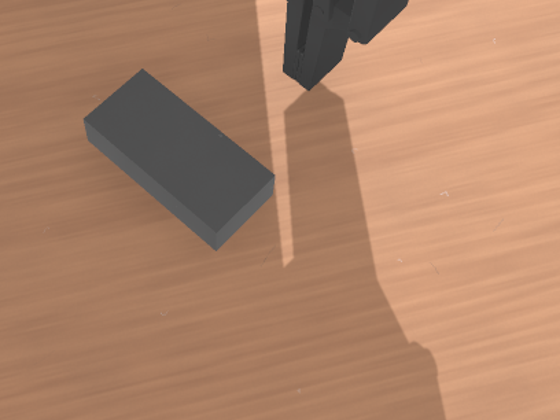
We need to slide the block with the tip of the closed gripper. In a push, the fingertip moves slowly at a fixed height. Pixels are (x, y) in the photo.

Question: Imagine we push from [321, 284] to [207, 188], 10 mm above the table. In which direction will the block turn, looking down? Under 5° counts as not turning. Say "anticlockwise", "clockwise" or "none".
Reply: none
